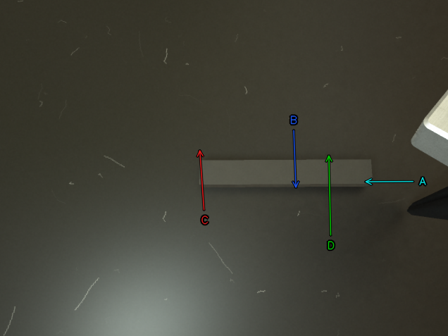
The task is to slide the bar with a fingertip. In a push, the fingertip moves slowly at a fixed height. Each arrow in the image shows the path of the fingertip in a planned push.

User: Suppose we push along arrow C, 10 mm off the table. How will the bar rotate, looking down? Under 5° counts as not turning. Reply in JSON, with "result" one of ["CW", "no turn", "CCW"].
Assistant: {"result": "CW"}
